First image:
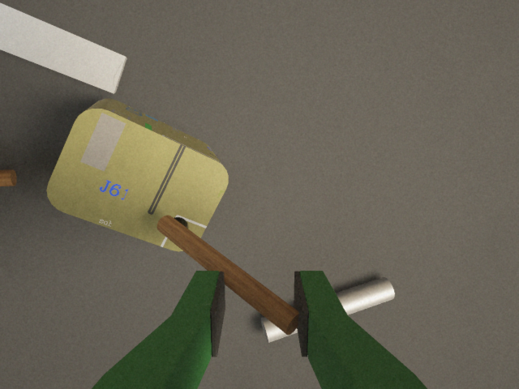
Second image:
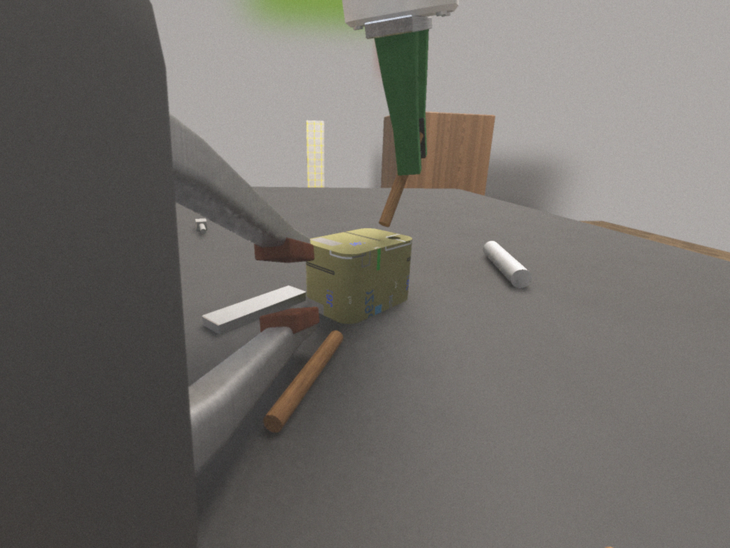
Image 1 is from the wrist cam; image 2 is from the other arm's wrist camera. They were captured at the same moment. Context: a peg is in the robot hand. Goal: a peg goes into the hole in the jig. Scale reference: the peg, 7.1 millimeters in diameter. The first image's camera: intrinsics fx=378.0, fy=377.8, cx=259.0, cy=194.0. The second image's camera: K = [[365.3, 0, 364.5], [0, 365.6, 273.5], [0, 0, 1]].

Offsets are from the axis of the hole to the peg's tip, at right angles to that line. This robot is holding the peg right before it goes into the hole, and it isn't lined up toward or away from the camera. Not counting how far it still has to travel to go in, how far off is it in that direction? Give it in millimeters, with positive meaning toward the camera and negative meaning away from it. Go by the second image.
+3.8 mm

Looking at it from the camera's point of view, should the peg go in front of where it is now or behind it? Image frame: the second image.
behind

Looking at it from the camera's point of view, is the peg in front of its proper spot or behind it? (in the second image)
front

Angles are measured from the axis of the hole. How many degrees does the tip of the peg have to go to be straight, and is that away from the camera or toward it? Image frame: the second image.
30°, away from the camera

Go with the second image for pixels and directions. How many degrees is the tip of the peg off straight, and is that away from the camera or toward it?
30°, toward the camera

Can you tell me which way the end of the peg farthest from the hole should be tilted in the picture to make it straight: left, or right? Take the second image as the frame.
Left

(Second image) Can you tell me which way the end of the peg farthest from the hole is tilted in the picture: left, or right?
Right

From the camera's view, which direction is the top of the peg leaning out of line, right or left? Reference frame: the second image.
Right

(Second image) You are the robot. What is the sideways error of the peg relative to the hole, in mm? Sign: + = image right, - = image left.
-6.4 mm

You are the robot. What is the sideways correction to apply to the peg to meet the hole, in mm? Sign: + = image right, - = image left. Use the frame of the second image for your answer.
+6.4 mm

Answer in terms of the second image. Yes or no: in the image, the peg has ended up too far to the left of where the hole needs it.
Yes
